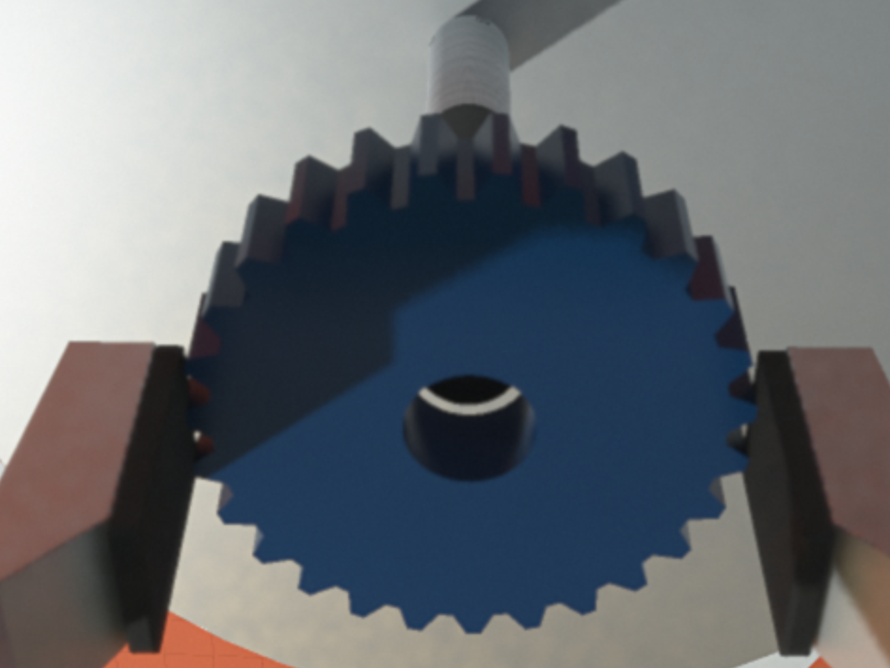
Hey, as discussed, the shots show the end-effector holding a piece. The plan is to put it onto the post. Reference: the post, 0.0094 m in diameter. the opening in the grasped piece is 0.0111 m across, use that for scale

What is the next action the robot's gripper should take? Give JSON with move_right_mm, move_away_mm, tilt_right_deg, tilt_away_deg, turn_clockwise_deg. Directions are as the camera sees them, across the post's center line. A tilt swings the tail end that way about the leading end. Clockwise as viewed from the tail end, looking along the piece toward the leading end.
{"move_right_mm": -0.1, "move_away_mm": 0.1, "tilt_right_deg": 0, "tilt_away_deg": 0, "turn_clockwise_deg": 0}
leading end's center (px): (469, 362)
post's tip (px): (468, 362)
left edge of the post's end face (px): (414, 362)
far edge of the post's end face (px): (468, 405)
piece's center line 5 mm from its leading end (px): (469, 396)
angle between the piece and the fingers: 0°
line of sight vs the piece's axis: 35°
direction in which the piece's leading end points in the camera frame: [-0.01, -0.65, 0.76]
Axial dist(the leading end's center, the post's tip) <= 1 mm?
yes
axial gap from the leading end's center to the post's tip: 0.0002 m
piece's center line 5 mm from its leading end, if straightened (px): (469, 396)
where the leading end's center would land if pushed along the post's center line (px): (469, 361)
